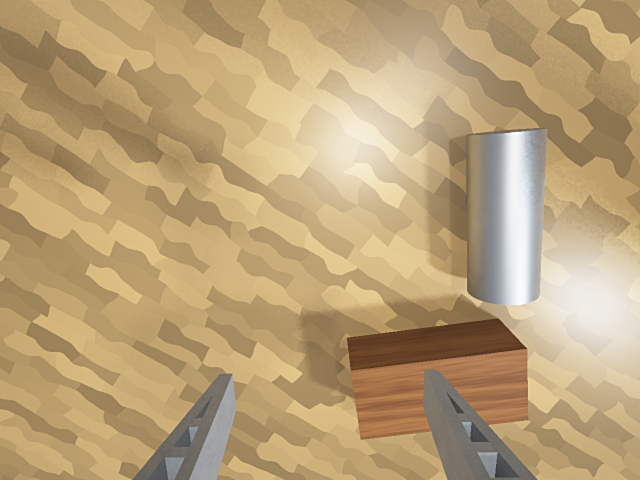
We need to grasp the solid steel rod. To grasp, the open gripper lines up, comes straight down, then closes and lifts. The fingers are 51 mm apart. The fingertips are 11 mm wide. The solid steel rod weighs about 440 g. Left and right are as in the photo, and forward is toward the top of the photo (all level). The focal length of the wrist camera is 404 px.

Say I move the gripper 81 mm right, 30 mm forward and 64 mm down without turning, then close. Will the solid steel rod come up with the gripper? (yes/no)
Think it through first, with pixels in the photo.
Open fingertips: (463, 229) and (591, 226)
Their height above the table: 36 mm
Way in: clear.
Between the pads: nothing. They close 4 mm short of it.
Answer: no

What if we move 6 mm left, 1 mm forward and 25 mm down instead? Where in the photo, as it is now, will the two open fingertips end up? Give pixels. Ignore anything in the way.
(232, 341) and (387, 338)

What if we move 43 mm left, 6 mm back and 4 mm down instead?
(88, 399) and (266, 396)

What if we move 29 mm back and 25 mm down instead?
(254, 420) and (400, 418)

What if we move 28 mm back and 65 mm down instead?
(268, 356) and (383, 354)
